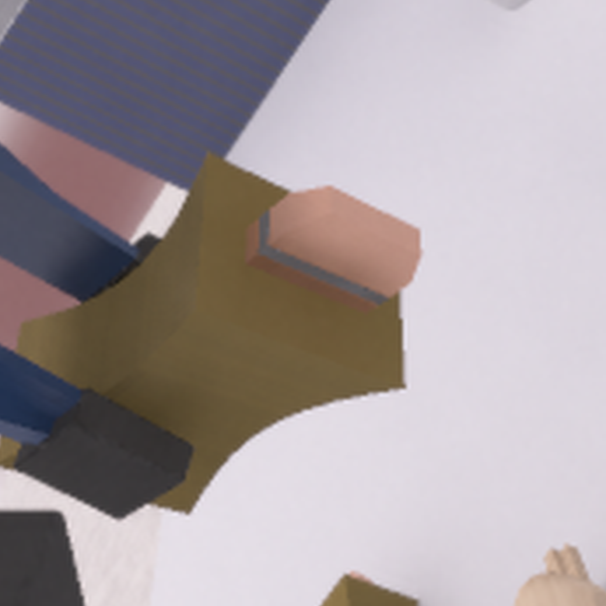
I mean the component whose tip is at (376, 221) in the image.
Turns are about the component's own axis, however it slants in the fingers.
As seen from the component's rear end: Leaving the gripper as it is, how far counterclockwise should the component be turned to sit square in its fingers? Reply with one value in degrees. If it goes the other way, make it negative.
12
